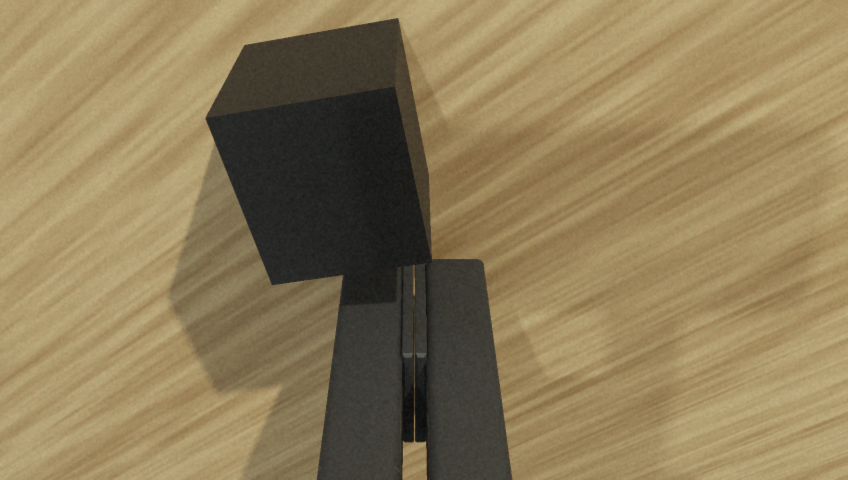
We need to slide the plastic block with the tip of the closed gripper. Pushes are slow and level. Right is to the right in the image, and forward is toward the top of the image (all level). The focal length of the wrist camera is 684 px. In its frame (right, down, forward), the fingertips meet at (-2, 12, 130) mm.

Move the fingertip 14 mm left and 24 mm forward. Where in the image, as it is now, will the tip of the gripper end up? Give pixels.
(328, 198)

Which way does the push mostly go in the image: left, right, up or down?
up

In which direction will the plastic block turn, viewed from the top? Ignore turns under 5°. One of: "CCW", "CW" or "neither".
CW
